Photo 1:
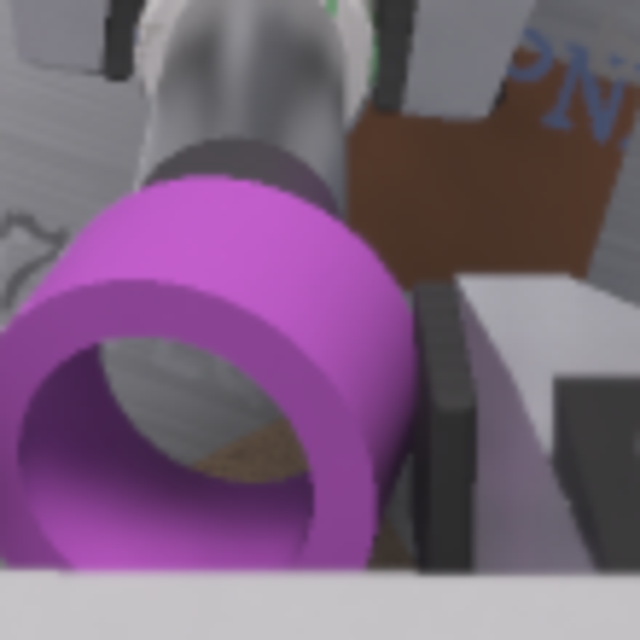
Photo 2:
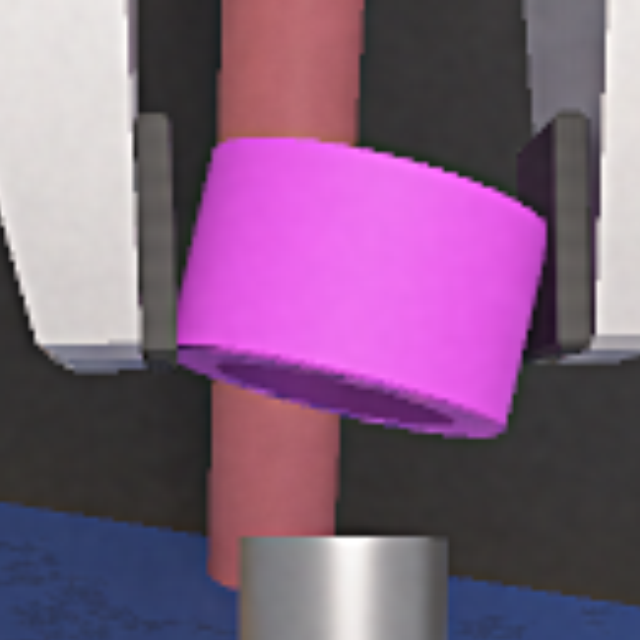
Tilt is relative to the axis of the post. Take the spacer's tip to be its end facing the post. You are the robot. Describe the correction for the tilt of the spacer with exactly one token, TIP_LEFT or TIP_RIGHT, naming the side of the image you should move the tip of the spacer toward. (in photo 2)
TIP_RIGHT
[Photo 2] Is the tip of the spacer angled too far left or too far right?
Too far left
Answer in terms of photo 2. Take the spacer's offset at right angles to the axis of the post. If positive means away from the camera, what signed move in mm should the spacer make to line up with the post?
-2.8 mm
